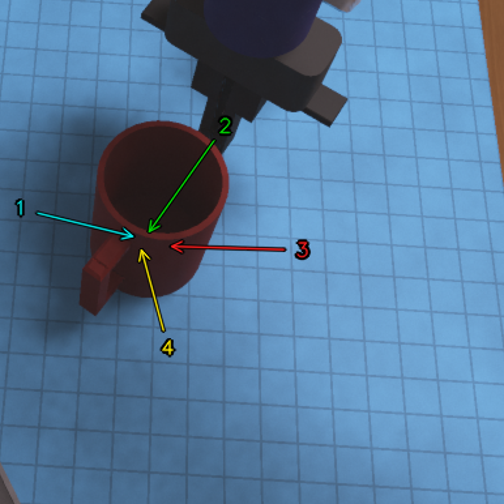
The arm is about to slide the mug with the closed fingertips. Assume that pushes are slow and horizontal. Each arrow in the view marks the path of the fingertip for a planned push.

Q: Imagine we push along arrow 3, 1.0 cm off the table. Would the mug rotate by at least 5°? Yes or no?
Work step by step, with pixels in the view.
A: The push goes from [284, 249] to [171, 246].
In the view, it goes mostly left.
The center of mass is at [146, 225]. Projected to the push's height, it's at [142, 245].
The push's line passes through the center of mass.
Pushing left, through the center of mass, slides it with almost no turn.
Answer: No
